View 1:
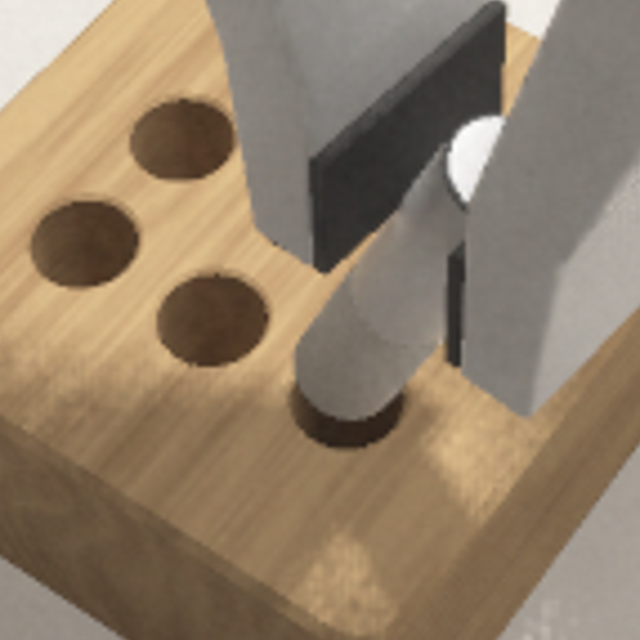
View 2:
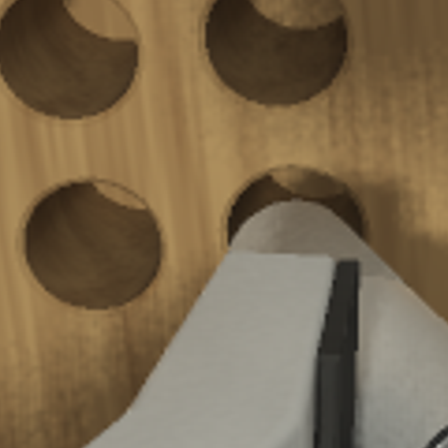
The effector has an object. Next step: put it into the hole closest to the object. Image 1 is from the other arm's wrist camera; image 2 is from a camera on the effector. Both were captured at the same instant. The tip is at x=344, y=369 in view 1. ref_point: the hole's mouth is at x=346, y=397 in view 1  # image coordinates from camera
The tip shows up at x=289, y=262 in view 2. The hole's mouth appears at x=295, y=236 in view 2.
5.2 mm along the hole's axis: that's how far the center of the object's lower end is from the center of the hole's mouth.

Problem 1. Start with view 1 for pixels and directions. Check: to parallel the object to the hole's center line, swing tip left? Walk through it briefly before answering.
Tip at x=344, y=369
30 mm back along its center line: x=447, y=242
If it were straight, that would be at x=338, y=178
The difference has a component of 106.7 px right
At about 11.78 px/mm, that's 106.7 / 11.78 = 9.1 mm
Its back end leans asin(9.1 / 30) = 18° that way, so its tip points left
Answer: No

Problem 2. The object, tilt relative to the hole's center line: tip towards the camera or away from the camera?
Away

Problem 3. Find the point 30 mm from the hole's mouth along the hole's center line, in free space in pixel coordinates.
x=341, y=213

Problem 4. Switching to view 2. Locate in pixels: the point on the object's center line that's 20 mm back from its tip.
x=366, y=350

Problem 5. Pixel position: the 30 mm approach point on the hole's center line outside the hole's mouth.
x=255, y=402

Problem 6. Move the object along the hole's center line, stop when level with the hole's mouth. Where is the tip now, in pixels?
x=295, y=238

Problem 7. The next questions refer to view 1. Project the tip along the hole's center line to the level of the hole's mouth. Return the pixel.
x=345, y=398

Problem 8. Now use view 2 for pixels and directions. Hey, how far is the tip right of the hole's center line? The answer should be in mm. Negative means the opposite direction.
0.1

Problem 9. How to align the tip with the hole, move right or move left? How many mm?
0.1 mm left
